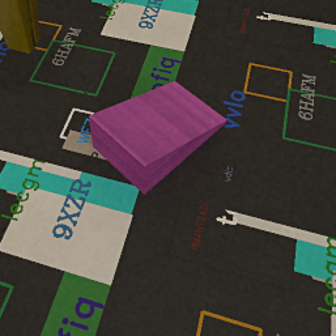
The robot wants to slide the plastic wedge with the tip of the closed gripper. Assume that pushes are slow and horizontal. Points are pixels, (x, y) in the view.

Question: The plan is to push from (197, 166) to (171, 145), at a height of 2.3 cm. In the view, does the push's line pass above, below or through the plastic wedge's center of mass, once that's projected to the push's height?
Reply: Through it

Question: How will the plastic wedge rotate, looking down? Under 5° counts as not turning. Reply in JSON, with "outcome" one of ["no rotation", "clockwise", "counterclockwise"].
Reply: {"outcome": "no rotation"}
